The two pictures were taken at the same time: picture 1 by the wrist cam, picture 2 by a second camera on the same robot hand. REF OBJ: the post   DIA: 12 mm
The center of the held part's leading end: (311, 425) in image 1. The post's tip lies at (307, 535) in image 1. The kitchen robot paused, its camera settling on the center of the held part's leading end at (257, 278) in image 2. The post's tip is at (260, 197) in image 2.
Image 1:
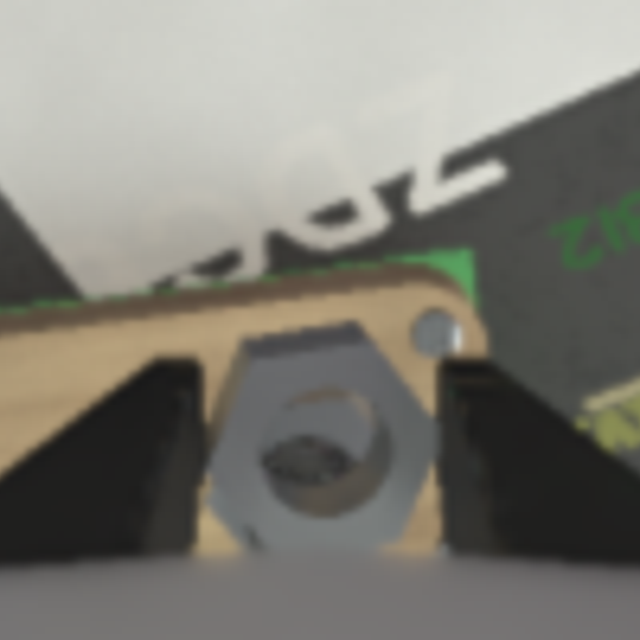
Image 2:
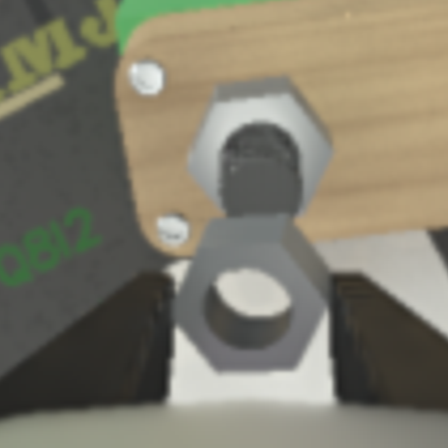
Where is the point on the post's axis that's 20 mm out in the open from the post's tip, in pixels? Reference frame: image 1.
(305, 607)

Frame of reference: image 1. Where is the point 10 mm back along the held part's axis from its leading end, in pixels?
(326, 453)

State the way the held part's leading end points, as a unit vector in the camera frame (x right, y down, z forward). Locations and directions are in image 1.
[-0.14, -0.27, 0.95]

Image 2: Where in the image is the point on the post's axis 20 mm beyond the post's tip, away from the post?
(261, 256)

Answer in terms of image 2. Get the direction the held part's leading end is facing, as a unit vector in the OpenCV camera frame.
[0.14, -0.47, 0.87]

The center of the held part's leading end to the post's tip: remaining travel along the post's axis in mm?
2 mm

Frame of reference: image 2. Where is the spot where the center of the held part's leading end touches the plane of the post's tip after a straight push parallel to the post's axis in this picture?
(257, 273)

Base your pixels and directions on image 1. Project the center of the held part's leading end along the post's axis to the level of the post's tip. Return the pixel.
(311, 420)

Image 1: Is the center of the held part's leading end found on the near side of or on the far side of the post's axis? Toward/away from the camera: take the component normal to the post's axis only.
Near side

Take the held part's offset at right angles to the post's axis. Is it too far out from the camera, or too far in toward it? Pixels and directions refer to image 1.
Too far in toward the camera, 12 mm.

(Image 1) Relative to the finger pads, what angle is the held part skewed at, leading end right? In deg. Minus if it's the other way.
-8
